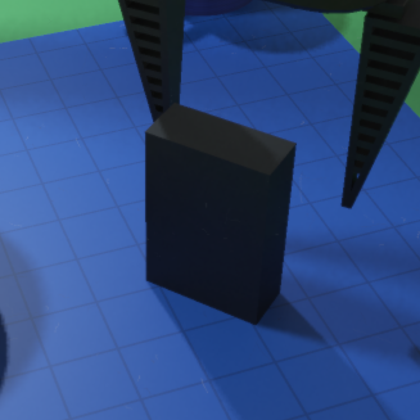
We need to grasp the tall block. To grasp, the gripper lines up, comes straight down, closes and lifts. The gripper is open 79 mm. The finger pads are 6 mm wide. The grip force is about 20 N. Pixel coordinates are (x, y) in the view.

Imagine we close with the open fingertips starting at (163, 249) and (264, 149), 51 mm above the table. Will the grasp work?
Yes
